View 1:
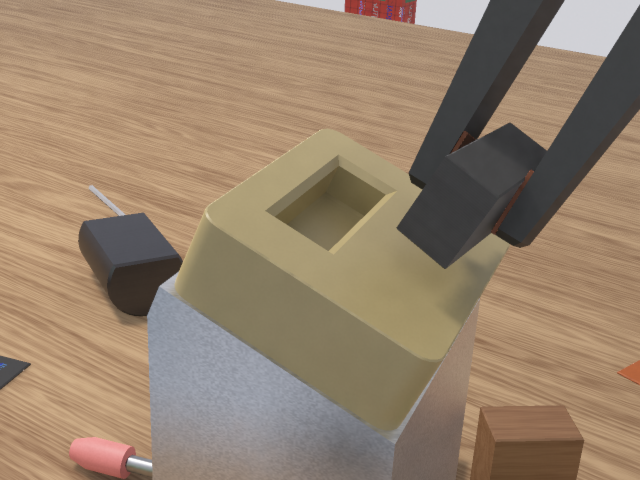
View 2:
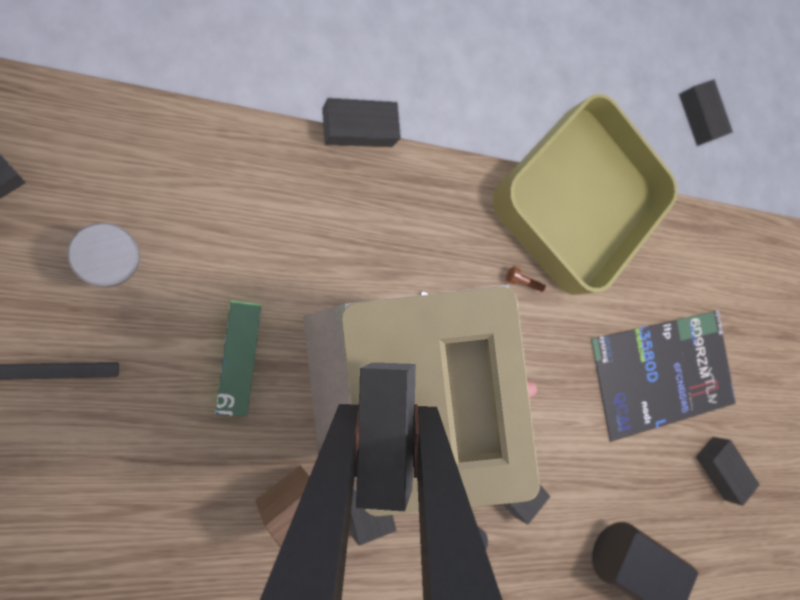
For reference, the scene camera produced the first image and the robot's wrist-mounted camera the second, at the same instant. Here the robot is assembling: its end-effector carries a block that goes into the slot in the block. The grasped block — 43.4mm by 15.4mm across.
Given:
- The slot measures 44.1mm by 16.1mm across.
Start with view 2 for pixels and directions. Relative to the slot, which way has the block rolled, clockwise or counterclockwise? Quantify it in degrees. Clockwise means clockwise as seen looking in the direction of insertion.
8° clockwise

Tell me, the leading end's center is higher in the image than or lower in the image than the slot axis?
lower

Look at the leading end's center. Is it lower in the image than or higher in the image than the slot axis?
lower

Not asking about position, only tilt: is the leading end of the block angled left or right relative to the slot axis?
right

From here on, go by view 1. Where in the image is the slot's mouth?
[336, 199]

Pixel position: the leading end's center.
[454, 225]

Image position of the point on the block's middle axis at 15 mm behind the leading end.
[486, 181]

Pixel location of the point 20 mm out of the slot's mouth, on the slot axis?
[367, 137]

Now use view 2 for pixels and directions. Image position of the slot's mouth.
[473, 401]

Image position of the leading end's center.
[392, 425]

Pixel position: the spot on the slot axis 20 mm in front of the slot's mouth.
[479, 410]

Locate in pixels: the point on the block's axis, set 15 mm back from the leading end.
[386, 434]

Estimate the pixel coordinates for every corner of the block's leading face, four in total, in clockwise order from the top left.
[373, 363], [414, 365], [411, 487], [370, 484]

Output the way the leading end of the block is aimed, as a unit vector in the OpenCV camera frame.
[0.12, 0.03, 0.99]

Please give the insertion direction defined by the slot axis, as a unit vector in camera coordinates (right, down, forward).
[0.04, 0.03, 1.00]

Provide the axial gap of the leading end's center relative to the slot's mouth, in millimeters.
10.1

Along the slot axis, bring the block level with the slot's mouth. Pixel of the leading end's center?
[393, 420]

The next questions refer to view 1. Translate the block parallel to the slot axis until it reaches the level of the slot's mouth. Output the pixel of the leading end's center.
[436, 254]

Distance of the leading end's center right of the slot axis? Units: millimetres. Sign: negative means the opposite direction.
30.1
